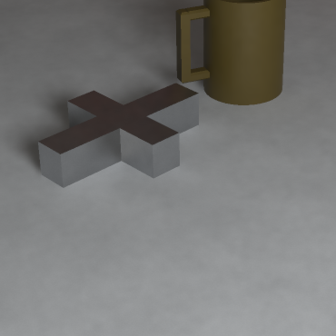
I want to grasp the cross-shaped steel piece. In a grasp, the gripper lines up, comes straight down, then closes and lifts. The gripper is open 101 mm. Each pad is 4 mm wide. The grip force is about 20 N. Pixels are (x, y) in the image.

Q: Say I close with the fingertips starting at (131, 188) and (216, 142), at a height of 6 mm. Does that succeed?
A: No
